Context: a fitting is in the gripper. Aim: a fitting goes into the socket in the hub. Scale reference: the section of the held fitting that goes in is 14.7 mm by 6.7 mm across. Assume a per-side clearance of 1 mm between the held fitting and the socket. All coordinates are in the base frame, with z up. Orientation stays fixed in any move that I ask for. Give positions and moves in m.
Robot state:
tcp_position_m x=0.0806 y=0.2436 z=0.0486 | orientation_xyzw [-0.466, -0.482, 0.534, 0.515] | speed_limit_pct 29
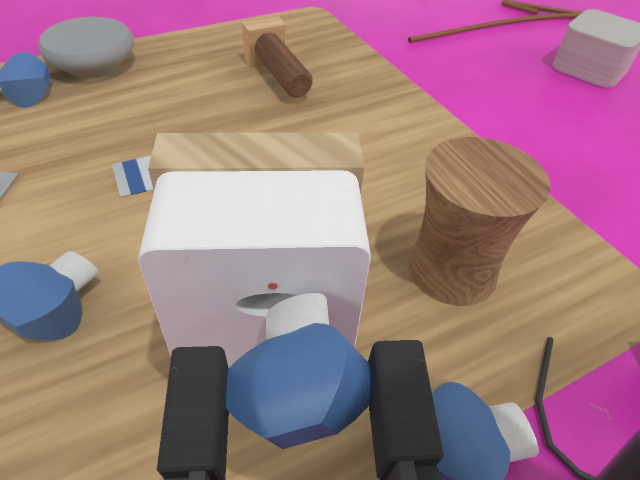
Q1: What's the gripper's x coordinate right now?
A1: 0.0806 m
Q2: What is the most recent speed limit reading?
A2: 29%
